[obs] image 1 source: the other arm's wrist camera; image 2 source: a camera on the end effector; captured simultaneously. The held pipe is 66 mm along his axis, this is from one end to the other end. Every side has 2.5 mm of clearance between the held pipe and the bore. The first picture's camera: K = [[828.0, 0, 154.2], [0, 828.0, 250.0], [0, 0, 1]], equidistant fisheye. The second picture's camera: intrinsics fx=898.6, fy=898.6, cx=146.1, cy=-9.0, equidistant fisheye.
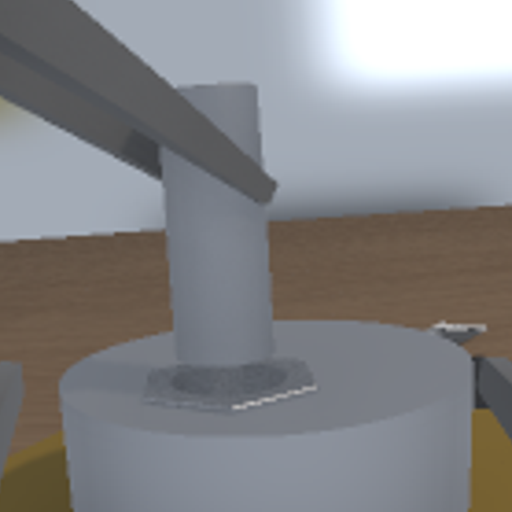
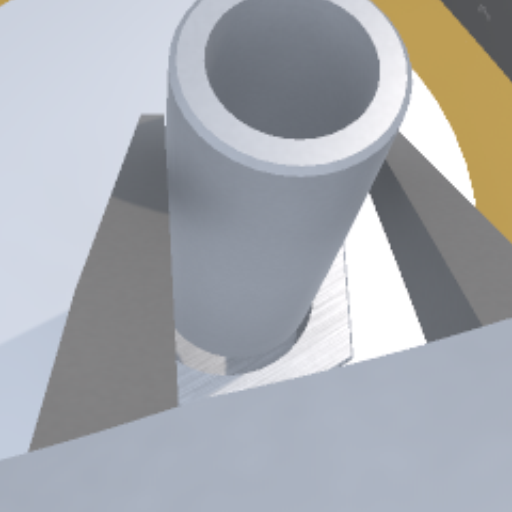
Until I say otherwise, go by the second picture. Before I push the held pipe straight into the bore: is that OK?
Yes. It's lined up and straight, so push it straight in.
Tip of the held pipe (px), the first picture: [224, 353]
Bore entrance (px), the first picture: [228, 378]
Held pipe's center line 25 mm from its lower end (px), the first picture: [218, 255]
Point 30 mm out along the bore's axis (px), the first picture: [221, 261]
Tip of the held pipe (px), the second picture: [235, 285]
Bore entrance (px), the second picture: [226, 291]
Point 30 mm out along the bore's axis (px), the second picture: [243, 221]
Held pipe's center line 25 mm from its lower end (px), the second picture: [251, 225]
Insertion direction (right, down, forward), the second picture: [0.00, 0.62, 0.79]
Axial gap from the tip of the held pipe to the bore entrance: 6.9 mm
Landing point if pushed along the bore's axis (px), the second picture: [232, 298]
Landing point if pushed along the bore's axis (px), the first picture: [226, 380]
